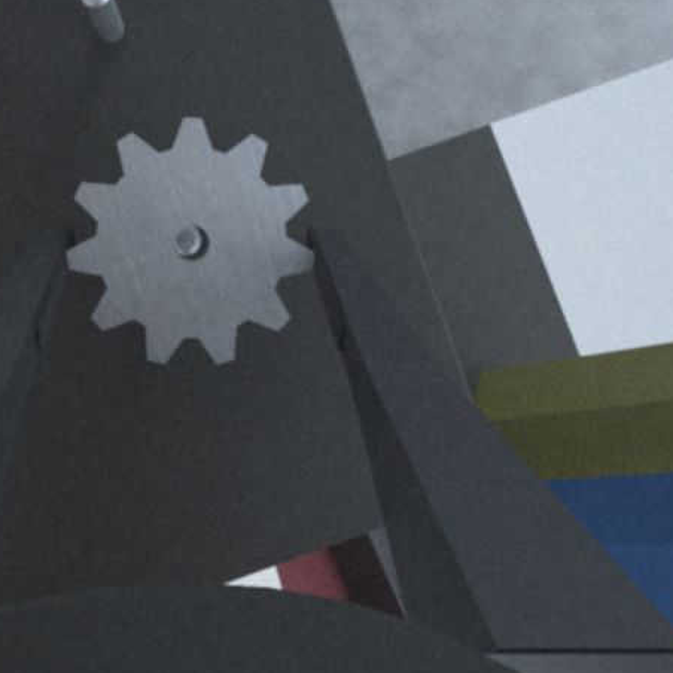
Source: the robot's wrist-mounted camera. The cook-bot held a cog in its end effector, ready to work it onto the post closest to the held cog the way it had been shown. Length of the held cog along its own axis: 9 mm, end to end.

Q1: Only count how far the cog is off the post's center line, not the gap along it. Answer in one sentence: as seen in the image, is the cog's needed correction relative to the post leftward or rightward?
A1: Its needed correction is leftward.
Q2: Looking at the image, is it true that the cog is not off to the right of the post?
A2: No
